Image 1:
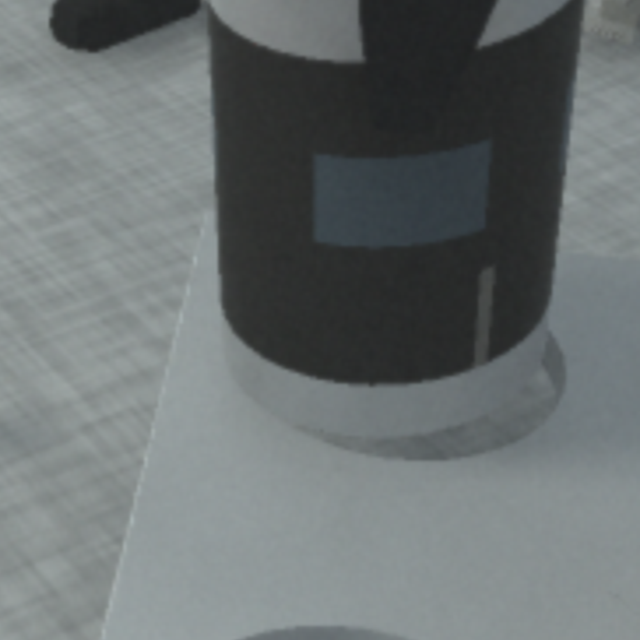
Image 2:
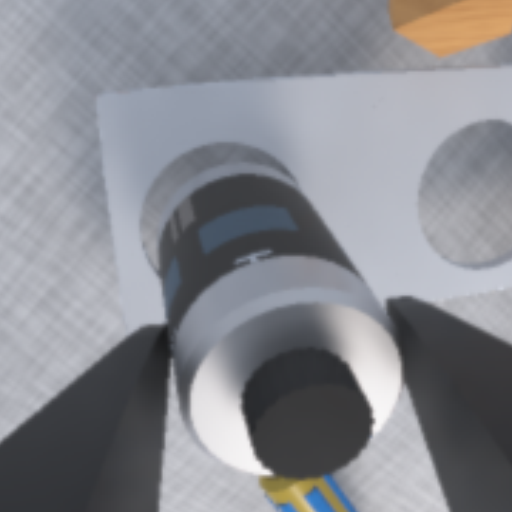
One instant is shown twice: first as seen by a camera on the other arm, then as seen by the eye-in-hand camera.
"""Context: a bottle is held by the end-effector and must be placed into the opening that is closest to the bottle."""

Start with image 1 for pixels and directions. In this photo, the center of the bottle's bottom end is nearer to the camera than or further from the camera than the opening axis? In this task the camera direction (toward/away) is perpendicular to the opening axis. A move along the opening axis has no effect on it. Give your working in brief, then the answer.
Image 1: leading end at (380, 346), opening at (395, 353)
Image 2: leading end at (236, 237), opening at (224, 226)
Let g be the gap along the axis, d the offset away from image 1's camera, and s the offset to the right in image 1
s ≈ -2.5 mm
In image 1 it looks 0.7 mm out along the axis: 0.8 g + 0.6 d = 0.7
In image 2 it looks 2.1 mm across the axis (right is positive): -0.95 d + 0.32 s = 2.1
Solving: g = 3.2 mm, d = -3.1 mm
So: Nearer
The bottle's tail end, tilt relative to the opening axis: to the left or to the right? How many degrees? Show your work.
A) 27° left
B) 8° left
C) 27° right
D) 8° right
Leading end at (380, 346)
30 mm back along its center line: (385, 178)
If it were straight, that would be at (415, 177)
The difference has a component of 29.0 px to the left
At about 7.31 px/mm, that's 29.0 / 7.31 = 4.0 mm
Its tail end leans asin(4.0 / 30) = 8° that way, so its leading end points to the right
So: B
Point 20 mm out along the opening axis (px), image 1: (419, 245)
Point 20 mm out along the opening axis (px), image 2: (232, 246)
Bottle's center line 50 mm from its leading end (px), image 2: (271, 325)
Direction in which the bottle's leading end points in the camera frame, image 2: [-0.23, -0.37, 0.90]
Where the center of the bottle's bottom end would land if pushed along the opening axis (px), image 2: (235, 234)
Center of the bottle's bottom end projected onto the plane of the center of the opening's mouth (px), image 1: (376, 362)
